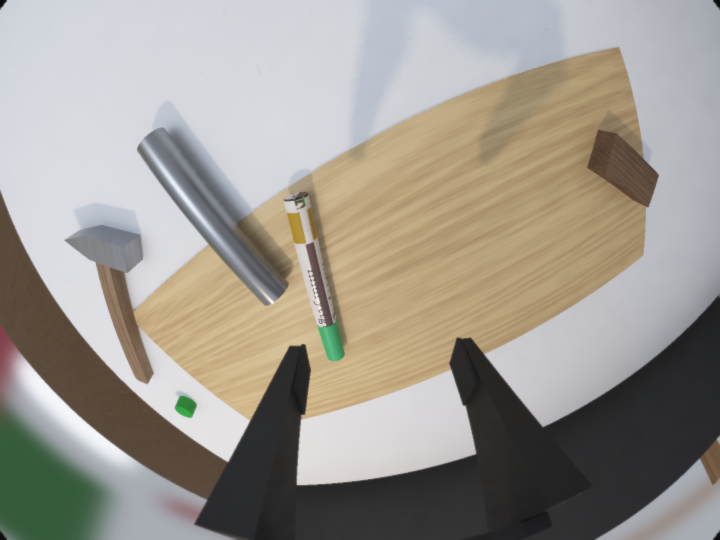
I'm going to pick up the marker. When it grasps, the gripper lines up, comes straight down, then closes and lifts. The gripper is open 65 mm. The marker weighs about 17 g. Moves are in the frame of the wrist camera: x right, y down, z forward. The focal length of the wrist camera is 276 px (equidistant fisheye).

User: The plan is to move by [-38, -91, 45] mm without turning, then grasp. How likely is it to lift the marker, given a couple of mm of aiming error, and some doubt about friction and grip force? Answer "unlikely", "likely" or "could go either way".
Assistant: could go either way

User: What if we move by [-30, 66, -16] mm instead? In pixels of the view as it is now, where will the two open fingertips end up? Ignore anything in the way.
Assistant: [253, 481] and [385, 487]

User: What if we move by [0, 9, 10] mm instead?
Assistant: [312, 368] and [445, 362]

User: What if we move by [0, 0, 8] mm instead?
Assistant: [311, 351] and [446, 346]

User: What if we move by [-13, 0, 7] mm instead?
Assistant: [284, 351] and [421, 348]
